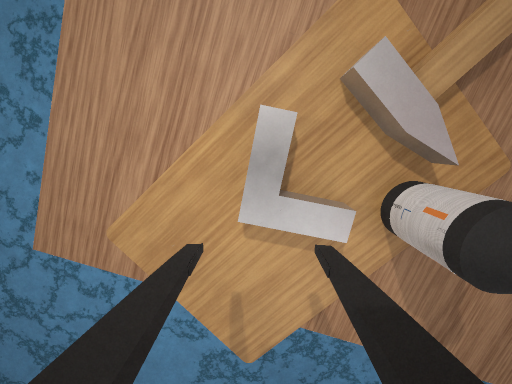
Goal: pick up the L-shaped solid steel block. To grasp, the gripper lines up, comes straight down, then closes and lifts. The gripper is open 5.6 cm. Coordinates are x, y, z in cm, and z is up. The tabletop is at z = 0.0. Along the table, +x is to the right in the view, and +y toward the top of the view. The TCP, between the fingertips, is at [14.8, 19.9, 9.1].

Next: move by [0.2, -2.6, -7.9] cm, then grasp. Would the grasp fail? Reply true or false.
true

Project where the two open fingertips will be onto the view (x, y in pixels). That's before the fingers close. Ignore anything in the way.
[229, 235] and [293, 235]

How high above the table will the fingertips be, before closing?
1.1 cm
